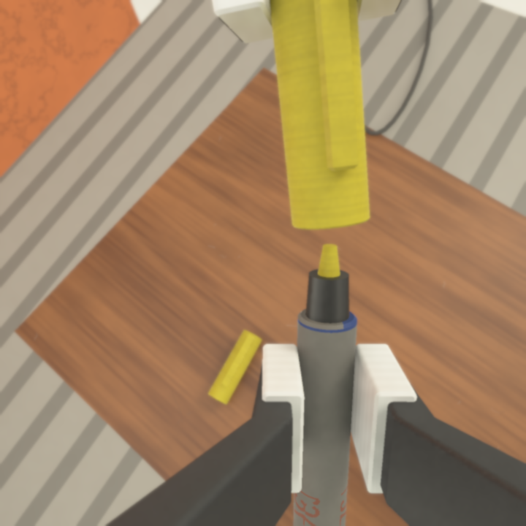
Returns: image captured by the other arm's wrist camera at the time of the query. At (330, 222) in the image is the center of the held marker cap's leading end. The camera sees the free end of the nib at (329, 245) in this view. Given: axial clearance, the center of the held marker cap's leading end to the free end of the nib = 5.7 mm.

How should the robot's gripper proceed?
Tilt the held marker cap's tail end 7° to the right, pivoting on its leading end. Shift the held marker cap 7.8 mm further from the camera. Then slide it straight on.
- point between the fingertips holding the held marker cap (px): (314, 14)
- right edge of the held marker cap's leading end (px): (369, 218)
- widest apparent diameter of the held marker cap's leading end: 78 px
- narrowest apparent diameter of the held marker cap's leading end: 12 px
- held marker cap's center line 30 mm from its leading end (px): (314, 23)
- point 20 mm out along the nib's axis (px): (334, 133)
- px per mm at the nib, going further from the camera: 1.2
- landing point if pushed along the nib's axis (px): (329, 255)
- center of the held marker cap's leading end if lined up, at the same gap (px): (331, 214)
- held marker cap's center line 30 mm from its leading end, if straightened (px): (338, 20)
